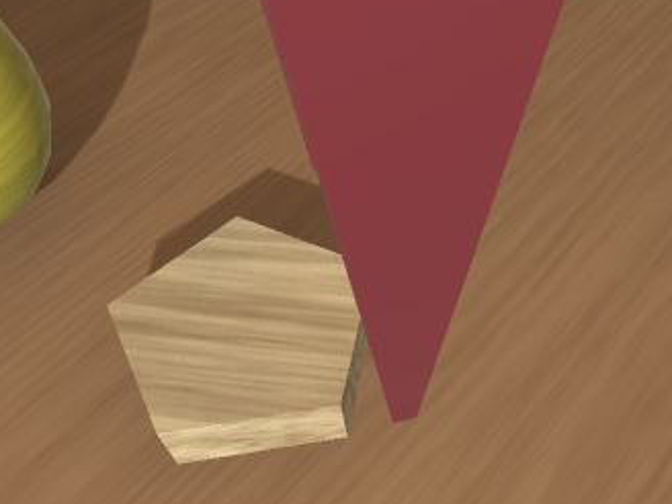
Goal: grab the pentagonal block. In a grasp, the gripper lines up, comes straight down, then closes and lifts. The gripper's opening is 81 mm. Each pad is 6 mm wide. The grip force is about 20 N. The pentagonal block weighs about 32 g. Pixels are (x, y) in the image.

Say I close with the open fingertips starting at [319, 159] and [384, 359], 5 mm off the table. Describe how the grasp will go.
A finger catches its edge, and pushes it aside.
